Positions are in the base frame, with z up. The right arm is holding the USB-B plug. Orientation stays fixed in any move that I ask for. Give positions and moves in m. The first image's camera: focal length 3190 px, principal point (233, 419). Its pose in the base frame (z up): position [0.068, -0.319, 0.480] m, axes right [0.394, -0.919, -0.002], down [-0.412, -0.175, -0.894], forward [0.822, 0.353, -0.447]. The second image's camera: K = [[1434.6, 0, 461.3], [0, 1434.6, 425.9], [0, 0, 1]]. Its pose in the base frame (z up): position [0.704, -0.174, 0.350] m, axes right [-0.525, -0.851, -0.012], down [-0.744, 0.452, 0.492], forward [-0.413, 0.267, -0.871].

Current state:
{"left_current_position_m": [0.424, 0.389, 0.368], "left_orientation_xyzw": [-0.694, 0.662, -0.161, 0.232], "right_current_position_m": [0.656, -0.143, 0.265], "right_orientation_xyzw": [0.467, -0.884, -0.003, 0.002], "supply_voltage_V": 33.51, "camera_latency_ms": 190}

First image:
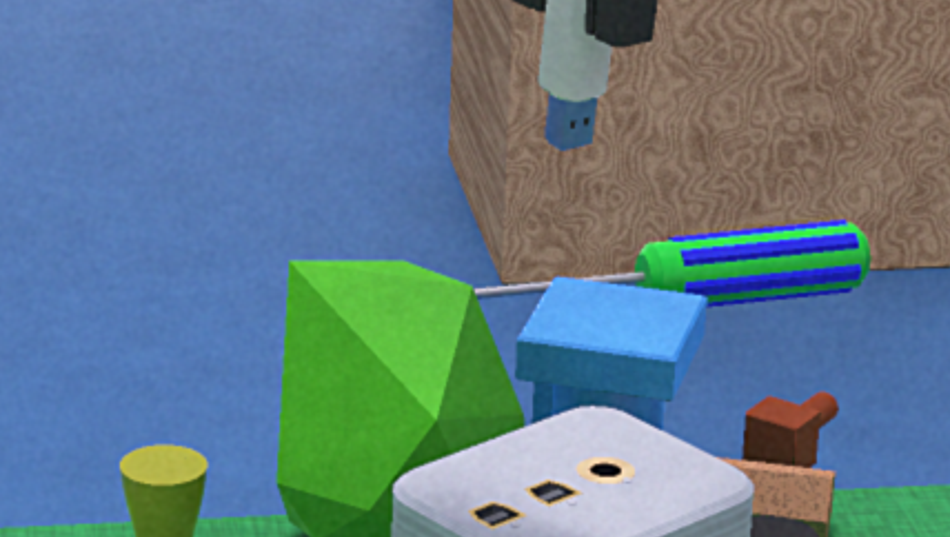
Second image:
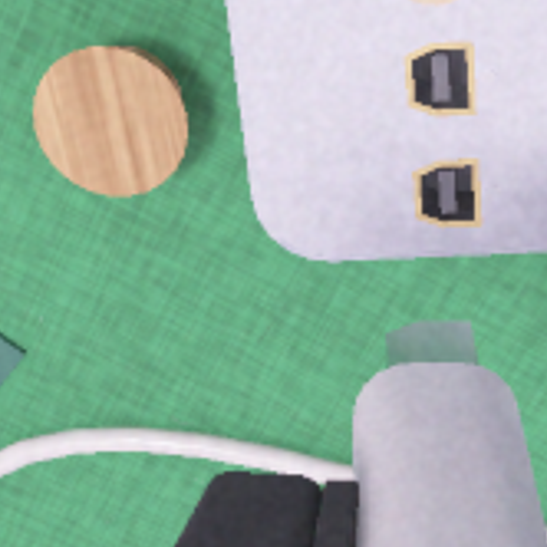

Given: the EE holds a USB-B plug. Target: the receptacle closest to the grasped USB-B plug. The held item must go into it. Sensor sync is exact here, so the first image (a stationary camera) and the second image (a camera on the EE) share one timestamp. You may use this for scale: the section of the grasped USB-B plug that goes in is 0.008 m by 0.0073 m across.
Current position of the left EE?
[0.424, 0.389, 0.368]
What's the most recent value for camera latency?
190 ms
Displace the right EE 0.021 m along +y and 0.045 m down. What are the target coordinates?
[0.656, -0.122, 0.220]
